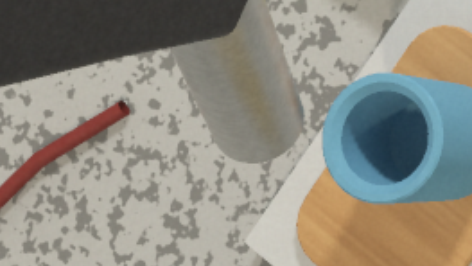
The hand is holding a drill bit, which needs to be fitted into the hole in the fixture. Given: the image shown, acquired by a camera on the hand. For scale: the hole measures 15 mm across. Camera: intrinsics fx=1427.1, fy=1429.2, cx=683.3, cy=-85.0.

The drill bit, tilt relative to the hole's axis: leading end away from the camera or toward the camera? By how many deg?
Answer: 15° away
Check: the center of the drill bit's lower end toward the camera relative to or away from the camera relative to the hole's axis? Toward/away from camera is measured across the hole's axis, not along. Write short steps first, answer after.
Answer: Leading end at (260, 125), hole at (381, 137)
Gap along the axis ≈ 41.2 mm
Pushed straight in, it lands at (389, 133)
Its miss has a component of 7.7 px toward the camera
Scale that way ≈ 5.87 px/mm
Offset = 7.7 / 5.87 = 1.3 mm
Answer: Toward
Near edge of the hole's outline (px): (424, 140)
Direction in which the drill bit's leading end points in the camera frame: [-0.06, 0.56, 0.83]
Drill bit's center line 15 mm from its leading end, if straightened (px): (198, 121)
